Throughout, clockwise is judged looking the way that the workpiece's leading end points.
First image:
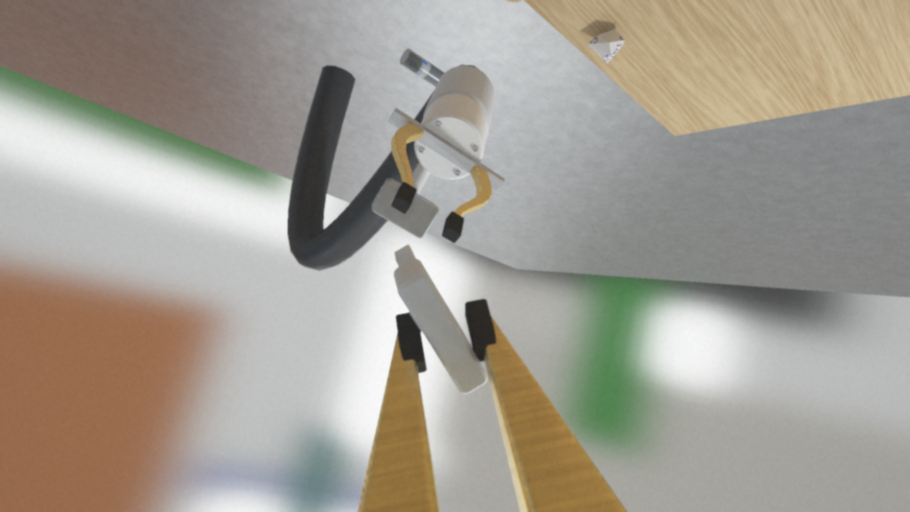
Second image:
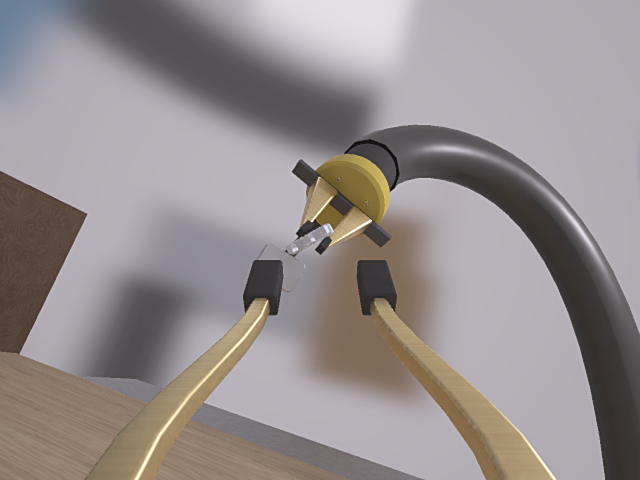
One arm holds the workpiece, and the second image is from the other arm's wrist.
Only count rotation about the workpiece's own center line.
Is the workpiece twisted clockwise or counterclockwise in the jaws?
Counterclockwise
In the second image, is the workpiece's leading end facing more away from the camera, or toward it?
Toward
